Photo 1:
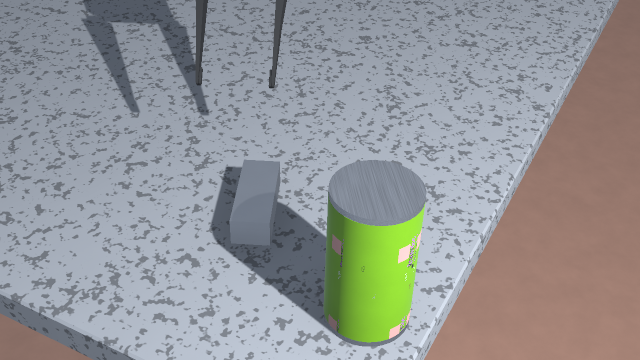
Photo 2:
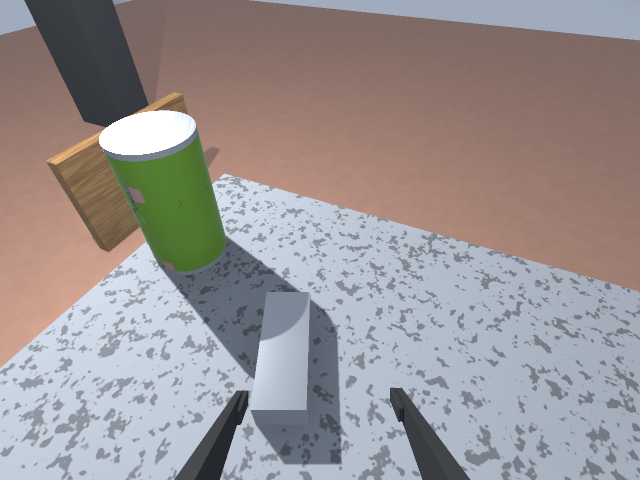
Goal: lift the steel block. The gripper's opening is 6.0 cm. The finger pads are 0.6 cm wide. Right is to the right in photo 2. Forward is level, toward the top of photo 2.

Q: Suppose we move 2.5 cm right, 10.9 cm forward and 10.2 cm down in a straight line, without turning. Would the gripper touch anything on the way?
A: Yes.
